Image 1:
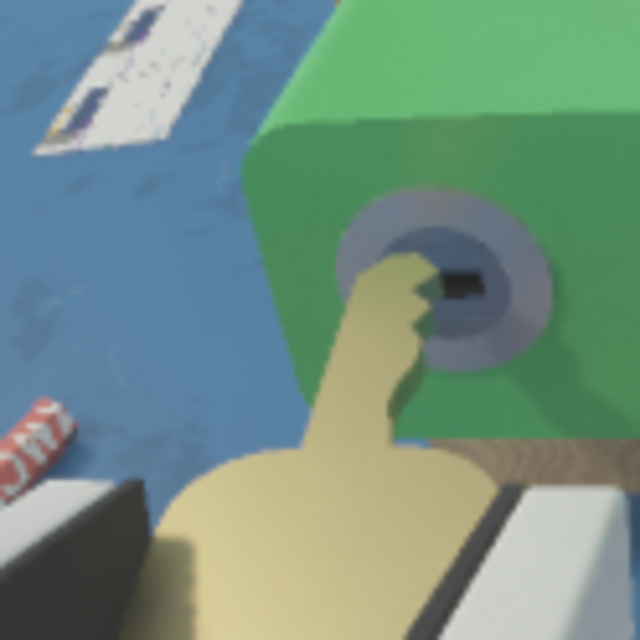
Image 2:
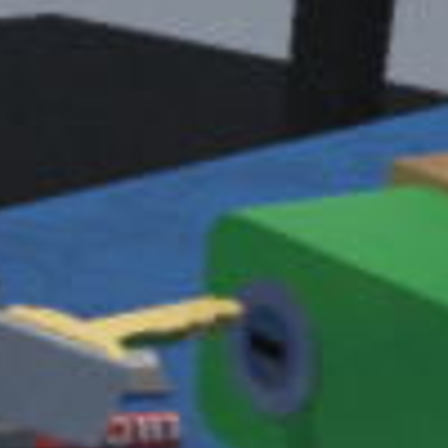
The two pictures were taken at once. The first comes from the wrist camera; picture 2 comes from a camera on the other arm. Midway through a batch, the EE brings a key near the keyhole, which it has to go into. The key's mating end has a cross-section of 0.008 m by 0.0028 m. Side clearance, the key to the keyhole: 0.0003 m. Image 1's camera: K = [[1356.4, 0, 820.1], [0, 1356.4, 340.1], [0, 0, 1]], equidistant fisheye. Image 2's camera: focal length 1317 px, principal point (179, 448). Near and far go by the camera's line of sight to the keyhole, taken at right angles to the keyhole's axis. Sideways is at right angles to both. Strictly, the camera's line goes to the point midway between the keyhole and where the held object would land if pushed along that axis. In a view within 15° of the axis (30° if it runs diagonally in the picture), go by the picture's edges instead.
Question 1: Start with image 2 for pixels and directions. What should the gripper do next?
Swing the key's back end 2 degrees away from the camera, pivoting on its tip. Shift the key 6.5 mm down in the image and 2.1 mm away from the camera. Then guide it straight in.
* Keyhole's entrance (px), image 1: (443, 284)
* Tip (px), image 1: (407, 266)
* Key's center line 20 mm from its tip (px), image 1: (366, 408)
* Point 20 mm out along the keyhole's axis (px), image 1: (400, 418)
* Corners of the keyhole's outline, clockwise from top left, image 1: (399, 272), (481, 270), (486, 297), (405, 298)
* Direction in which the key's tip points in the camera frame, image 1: [-0.06, -0.62, 0.78]
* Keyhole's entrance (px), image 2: (267, 347)
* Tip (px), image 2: (236, 311)
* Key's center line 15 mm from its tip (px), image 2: (158, 328)
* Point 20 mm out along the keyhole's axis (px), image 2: (164, 369)
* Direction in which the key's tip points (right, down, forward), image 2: [0.79, -0.22, 0.57]
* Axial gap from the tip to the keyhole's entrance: 6.3 mm
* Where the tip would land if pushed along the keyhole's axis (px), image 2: (267, 305)
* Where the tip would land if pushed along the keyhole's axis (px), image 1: (422, 228)
